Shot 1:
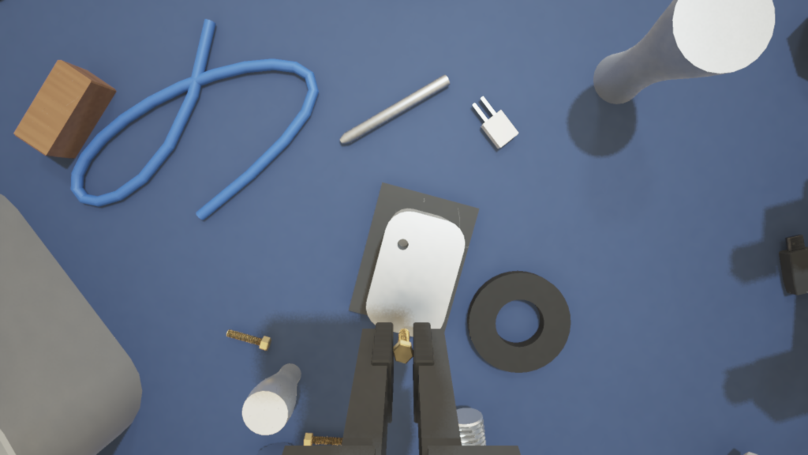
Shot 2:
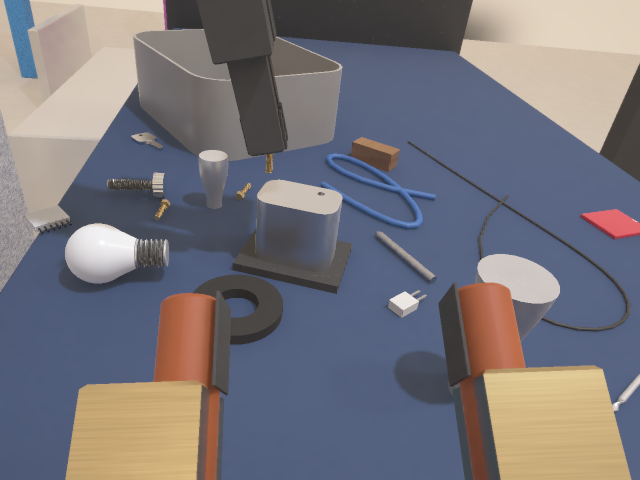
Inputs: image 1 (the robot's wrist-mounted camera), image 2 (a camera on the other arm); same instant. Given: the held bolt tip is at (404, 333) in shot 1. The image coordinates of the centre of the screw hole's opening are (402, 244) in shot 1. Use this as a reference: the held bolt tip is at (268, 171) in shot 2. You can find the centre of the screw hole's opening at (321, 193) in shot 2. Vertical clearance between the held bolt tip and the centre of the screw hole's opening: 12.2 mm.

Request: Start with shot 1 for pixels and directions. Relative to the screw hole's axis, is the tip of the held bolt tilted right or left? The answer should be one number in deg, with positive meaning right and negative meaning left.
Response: 1
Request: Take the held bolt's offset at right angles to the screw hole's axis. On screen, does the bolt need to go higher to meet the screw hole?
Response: Yes
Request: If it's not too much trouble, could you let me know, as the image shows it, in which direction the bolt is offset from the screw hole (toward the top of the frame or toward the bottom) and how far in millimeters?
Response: Toward the bottom of the frame, 32.4 mm
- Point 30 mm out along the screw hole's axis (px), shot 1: (402, 254)
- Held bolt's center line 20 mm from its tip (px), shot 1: (403, 351)
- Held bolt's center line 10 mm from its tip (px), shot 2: (269, 156)
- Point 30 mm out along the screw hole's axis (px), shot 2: (326, 147)
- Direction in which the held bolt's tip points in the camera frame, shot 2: [-0.12, 0.83, 0.55]
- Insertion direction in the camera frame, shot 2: [-0.10, 0.82, 0.56]
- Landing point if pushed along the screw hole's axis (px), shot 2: (267, 190)
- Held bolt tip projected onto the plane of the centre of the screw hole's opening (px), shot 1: (404, 323)
